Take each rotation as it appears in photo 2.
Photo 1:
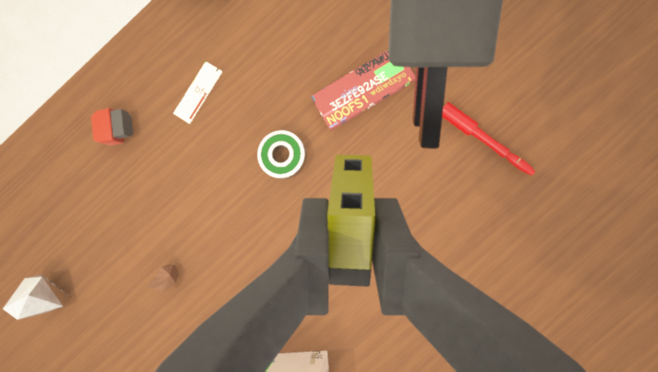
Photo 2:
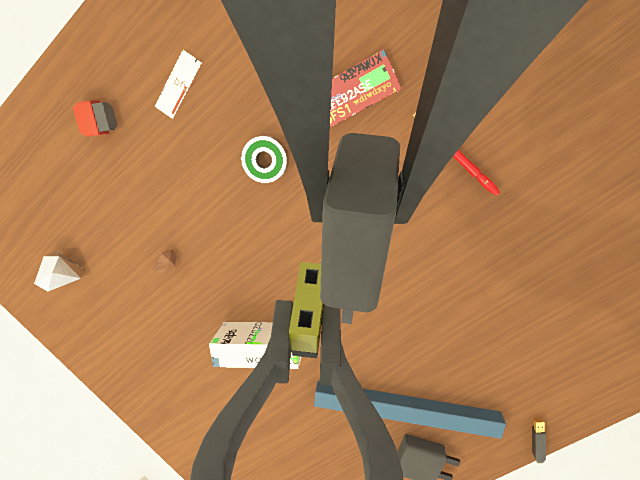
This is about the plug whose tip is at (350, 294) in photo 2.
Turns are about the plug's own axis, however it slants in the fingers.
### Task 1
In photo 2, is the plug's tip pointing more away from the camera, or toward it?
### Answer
away
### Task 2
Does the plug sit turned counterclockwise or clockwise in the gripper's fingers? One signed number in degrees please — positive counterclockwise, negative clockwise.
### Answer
-9
